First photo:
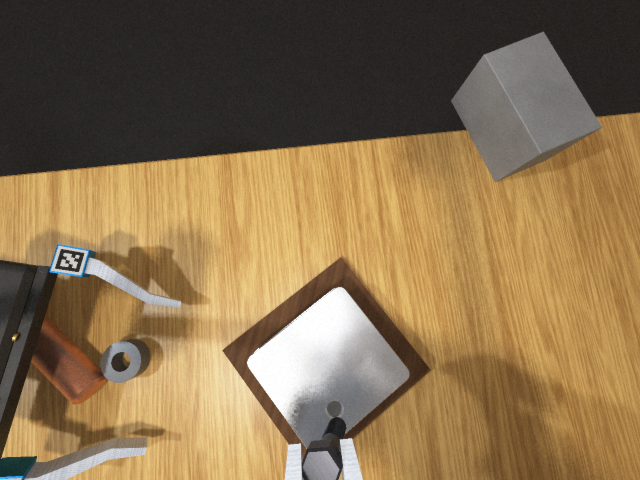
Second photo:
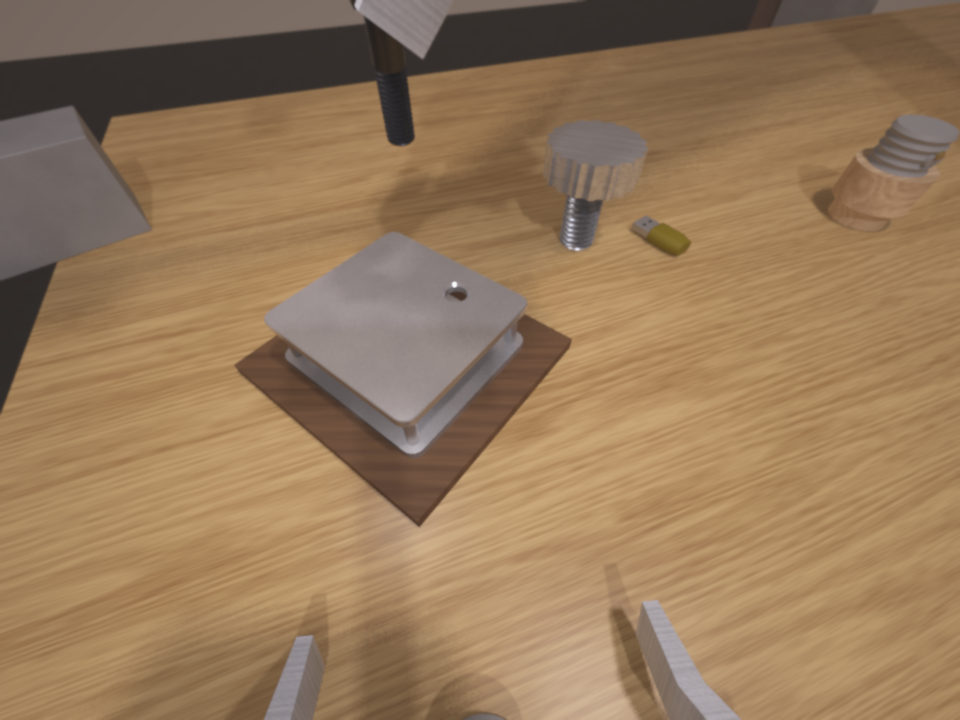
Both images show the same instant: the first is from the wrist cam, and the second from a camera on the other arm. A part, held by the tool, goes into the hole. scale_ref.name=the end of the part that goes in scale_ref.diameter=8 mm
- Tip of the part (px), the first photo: [337, 426]
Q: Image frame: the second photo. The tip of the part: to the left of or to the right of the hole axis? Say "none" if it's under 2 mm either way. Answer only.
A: Left
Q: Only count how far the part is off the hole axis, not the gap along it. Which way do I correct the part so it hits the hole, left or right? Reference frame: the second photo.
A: right
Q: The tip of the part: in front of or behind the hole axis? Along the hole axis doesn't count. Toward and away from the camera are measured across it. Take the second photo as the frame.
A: In front
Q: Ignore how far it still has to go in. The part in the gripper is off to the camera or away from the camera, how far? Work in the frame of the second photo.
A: To the camera, 4.6 mm.
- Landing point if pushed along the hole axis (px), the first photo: [329, 386]
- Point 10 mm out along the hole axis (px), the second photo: [454, 273]
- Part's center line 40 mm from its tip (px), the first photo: [320, 470]
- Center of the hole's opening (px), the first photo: [334, 409]
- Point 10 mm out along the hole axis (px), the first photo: [335, 415]
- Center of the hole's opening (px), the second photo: [456, 292]
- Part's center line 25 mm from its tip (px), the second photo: [385, 37]
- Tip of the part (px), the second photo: [401, 137]
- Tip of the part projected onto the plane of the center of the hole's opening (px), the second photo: [424, 302]
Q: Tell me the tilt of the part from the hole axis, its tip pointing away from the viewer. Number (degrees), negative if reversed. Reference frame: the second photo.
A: 12
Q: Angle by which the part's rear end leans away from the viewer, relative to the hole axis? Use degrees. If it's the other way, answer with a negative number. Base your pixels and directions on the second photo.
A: -12
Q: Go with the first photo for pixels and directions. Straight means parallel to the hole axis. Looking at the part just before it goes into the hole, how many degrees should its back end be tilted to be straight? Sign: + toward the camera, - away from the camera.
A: -4°
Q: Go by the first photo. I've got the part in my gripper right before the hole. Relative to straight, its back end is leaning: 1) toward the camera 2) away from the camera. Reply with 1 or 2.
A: 1
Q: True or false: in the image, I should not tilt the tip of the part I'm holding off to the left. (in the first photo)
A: False
